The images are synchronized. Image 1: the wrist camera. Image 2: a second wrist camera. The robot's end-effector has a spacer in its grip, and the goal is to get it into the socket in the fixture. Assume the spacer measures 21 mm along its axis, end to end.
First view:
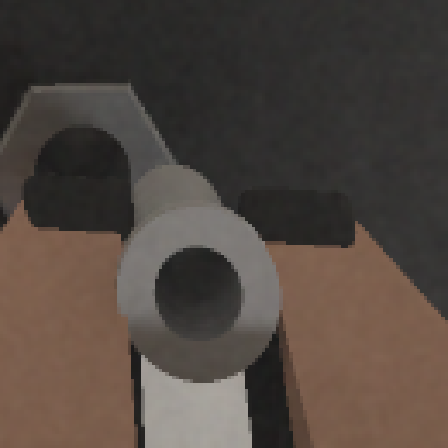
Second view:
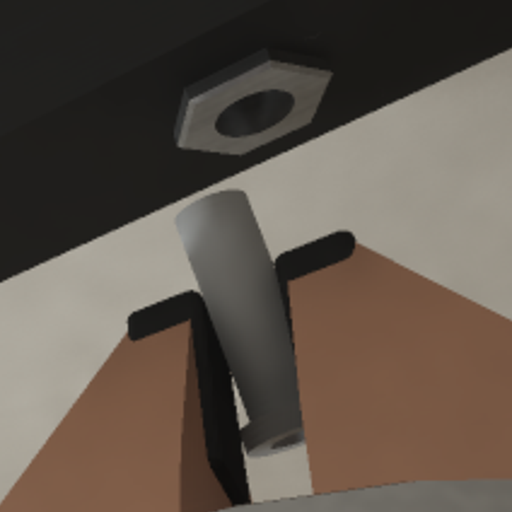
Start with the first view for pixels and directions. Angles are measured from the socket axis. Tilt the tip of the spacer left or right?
Left

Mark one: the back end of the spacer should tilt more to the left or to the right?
right

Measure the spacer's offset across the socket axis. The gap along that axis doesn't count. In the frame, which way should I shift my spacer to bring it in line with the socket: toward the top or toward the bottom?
top

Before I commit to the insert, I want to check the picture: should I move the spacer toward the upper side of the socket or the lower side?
Move it toward the upper side in the picture.

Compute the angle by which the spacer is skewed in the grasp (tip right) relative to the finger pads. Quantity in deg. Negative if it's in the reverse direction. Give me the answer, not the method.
2

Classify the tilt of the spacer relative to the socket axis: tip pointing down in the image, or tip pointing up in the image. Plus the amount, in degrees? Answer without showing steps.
Down, 4°

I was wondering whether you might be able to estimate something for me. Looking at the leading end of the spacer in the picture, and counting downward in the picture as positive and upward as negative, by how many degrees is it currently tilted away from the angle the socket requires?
+4°

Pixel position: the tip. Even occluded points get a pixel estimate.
[174, 214]

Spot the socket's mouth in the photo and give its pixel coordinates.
[82, 175]

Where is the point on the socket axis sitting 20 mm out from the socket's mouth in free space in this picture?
[94, 261]

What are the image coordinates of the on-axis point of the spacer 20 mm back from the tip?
[196, 288]

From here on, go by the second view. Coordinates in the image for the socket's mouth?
[254, 114]

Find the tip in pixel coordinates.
[210, 208]

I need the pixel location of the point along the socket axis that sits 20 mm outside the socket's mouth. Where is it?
[326, 323]

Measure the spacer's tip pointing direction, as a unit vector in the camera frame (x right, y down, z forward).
[-0.31, -0.92, 0.24]

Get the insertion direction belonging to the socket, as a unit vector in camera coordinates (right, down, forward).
[-0.25, -0.92, 0.30]

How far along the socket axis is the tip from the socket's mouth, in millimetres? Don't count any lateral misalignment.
6.9 mm

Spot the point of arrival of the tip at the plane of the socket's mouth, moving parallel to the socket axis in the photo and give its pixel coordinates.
[188, 139]

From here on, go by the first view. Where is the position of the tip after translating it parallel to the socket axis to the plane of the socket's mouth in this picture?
[164, 188]

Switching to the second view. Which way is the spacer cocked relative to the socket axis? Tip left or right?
Left

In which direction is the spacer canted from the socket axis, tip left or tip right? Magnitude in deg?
Left, 3°

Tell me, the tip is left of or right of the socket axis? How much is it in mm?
Left, 6.1 mm

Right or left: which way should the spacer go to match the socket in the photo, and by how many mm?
Right, 6.1 mm
